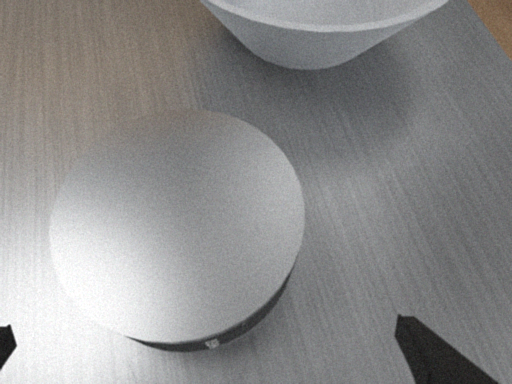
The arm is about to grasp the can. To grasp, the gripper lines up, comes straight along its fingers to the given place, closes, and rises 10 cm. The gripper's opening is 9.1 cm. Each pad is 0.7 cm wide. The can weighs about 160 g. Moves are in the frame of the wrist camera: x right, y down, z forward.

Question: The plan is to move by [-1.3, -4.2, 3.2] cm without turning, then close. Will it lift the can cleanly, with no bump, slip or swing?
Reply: No

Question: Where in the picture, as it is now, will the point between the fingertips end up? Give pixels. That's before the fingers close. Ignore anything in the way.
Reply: [180, 165]

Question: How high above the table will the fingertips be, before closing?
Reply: 4.7 cm
